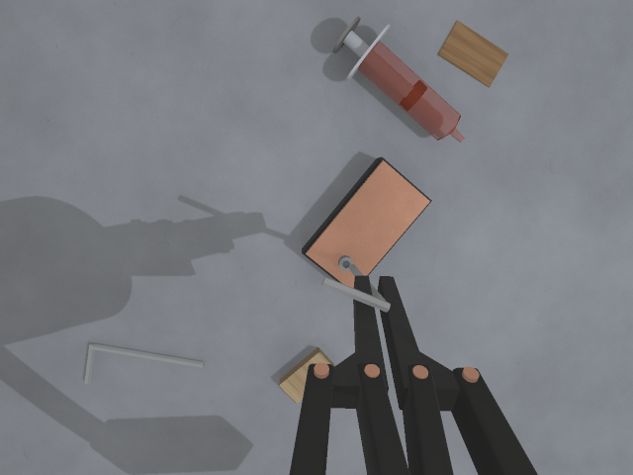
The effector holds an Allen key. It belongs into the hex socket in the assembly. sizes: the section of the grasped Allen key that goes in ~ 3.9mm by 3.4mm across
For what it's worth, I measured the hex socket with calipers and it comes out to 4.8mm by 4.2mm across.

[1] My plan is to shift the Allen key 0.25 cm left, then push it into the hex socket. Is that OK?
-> Not yet. Roll the Allen key 16.0 deg clockwise, as seen from its rear end. Then make that move, and guide it straight in.
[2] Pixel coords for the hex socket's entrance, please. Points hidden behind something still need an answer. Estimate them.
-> (346, 264)
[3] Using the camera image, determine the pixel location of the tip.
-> (351, 266)
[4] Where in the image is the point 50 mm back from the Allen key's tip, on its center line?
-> (371, 291)
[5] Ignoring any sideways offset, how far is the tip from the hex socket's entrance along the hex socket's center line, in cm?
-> Can't tell exactly when looking along the axis: about 0.00 to 1.50 cm. A side view would settle it.
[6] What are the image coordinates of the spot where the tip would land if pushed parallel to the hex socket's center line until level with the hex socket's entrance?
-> (350, 265)
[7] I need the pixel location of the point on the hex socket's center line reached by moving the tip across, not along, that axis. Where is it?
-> (347, 266)
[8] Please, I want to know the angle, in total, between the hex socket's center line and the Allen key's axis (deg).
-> 1.6 deg
